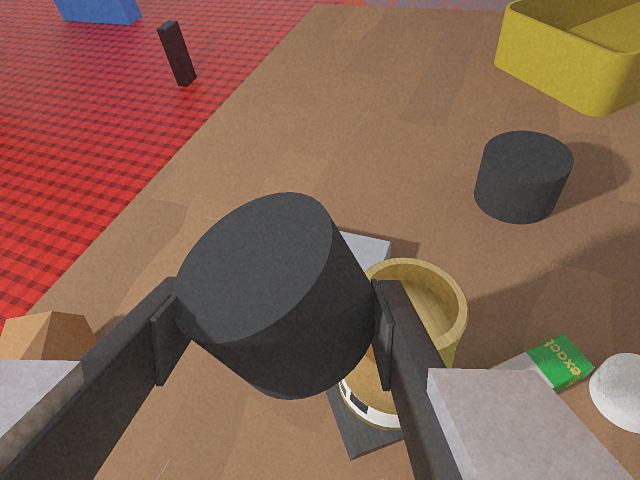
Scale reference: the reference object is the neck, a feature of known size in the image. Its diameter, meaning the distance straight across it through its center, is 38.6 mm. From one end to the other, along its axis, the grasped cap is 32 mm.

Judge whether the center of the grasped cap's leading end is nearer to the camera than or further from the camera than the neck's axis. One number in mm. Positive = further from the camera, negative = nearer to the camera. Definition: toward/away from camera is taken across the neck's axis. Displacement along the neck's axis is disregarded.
-23.2
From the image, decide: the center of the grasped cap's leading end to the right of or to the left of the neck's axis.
Left
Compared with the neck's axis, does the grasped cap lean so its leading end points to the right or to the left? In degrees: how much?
25° right
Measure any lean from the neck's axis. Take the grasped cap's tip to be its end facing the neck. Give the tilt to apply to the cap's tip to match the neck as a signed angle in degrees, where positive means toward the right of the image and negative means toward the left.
-25°
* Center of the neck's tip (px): [411, 299]
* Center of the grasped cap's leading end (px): [305, 323]
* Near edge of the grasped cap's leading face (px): [288, 400]
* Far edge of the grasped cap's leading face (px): [317, 262]
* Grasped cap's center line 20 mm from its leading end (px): [271, 285]
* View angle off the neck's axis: 37°
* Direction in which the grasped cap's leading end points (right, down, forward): [0.43, 0.63, 0.65]
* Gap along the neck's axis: 11.2 mm
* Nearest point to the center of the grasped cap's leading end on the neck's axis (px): [417, 279]
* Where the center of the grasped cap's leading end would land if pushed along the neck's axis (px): [305, 342]
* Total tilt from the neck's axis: 25°
